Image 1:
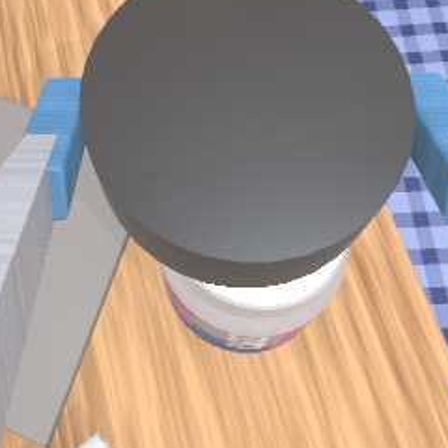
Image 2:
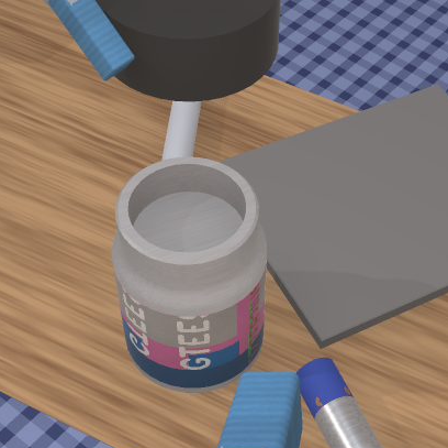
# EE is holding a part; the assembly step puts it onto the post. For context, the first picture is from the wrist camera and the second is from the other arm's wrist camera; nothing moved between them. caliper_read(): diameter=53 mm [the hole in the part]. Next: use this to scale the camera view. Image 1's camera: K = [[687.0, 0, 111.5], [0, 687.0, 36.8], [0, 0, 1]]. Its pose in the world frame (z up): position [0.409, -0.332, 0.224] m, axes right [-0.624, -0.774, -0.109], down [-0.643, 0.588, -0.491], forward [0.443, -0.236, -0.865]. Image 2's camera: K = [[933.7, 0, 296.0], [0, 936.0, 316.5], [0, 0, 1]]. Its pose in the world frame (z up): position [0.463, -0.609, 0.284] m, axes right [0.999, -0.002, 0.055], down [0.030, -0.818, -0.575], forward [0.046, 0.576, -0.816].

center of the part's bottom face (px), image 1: [235, 141]
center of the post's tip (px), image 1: [255, 211]
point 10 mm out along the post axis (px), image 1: [258, 201]
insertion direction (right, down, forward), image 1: [0.11, 0.49, 0.86]
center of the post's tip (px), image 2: [187, 206]
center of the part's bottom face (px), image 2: [189, 41]
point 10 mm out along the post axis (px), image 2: [186, 187]
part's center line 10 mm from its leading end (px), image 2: [188, 14]
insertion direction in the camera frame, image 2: [-0.05, 0.57, 0.82]
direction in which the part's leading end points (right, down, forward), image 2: [-0.05, 0.57, 0.82]
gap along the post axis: 66.1 mm
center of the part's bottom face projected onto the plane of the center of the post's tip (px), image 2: [196, 187]
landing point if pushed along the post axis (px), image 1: [224, 226]
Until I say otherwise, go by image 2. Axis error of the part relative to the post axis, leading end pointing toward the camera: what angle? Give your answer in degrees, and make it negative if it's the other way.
0
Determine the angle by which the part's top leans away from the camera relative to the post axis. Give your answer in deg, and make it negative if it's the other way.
0
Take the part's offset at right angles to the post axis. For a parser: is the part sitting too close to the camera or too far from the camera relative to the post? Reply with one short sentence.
It is too far from the camera.
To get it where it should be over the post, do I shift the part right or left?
left
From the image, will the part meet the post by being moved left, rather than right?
Yes
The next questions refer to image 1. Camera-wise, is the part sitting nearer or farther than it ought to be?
nearer
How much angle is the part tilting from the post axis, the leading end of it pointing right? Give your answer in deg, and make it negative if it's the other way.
0
